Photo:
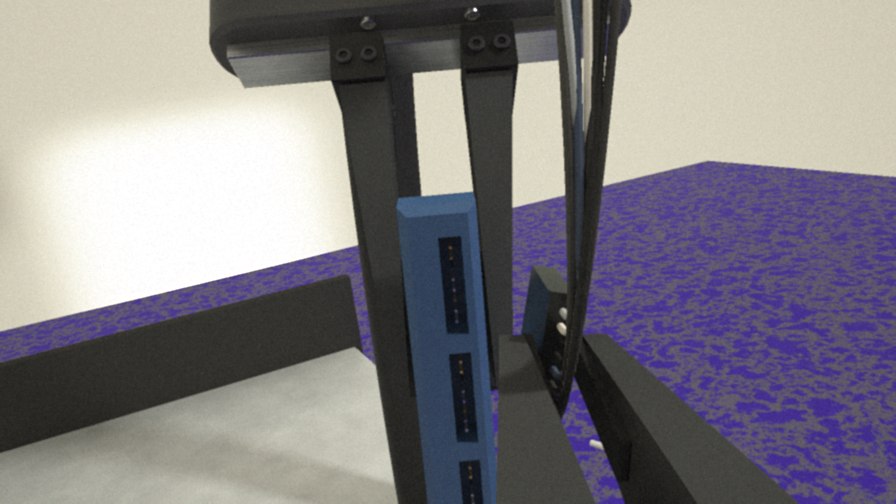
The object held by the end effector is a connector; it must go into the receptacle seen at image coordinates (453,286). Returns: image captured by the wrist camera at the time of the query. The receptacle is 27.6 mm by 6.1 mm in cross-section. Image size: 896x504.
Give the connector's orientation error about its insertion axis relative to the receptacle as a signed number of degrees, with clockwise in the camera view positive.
13°
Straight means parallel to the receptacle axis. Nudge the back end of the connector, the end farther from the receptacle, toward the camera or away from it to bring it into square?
Away from it
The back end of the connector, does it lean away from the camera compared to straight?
No
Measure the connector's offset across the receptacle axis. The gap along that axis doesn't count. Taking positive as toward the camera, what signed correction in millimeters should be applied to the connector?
+5.7 mm
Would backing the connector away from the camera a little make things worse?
Yes
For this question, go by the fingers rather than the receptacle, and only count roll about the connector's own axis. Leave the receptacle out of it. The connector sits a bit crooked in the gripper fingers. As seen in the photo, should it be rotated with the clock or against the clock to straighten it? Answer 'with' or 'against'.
against
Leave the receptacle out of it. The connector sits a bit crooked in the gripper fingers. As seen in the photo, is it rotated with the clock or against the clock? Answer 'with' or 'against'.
with
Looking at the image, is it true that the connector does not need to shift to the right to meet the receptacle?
Yes
